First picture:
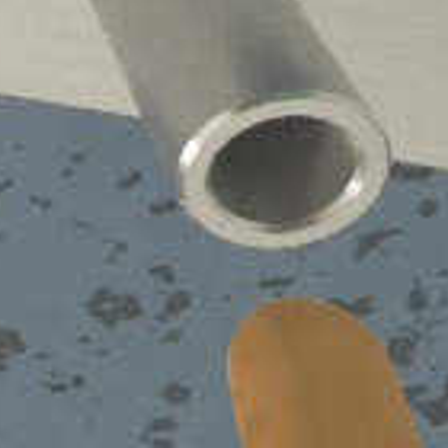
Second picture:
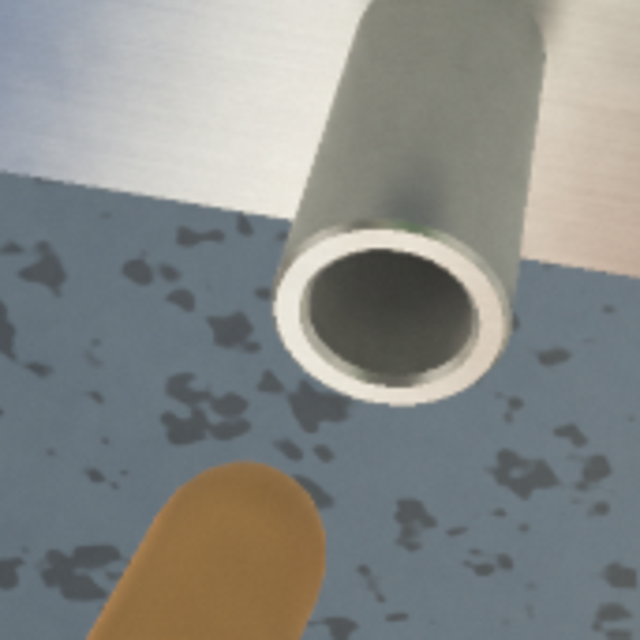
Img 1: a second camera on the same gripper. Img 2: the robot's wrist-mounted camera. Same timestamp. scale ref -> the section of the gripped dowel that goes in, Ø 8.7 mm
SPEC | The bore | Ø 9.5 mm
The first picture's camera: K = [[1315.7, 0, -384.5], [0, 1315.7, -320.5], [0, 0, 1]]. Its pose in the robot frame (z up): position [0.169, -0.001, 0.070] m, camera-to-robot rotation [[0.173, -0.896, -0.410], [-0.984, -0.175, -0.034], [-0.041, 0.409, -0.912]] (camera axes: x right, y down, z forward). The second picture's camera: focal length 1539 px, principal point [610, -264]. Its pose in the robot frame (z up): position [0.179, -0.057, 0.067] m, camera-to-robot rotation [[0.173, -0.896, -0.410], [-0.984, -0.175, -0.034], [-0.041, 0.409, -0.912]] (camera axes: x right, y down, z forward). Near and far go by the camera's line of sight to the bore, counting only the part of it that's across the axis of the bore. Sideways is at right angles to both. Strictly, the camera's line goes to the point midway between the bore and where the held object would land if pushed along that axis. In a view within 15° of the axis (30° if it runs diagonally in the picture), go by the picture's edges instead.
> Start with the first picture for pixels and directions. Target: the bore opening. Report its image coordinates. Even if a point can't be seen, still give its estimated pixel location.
[285, 175]
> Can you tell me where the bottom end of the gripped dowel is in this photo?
[294, 318]
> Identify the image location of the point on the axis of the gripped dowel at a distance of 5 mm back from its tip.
[315, 392]
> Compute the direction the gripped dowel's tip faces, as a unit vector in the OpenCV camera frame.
[0.22, -0.40, 0.89]
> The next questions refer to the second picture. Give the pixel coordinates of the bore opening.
[389, 319]
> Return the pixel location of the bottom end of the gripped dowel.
[272, 487]
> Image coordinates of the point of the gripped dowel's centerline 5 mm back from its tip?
[228, 574]
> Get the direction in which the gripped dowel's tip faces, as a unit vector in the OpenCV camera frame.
[0.22, -0.40, 0.89]
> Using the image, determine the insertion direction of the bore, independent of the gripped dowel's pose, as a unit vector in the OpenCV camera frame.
[0.04, -0.41, 0.91]
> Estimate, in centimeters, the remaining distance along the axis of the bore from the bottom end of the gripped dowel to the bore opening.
1.1 cm
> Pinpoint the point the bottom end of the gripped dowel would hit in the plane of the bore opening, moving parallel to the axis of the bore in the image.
[319, 320]
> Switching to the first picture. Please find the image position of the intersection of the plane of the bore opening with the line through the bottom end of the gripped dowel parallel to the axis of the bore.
[222, 176]
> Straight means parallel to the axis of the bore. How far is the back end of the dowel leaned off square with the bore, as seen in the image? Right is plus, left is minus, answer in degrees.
-9°
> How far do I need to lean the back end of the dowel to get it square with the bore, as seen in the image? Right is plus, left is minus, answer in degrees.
9°
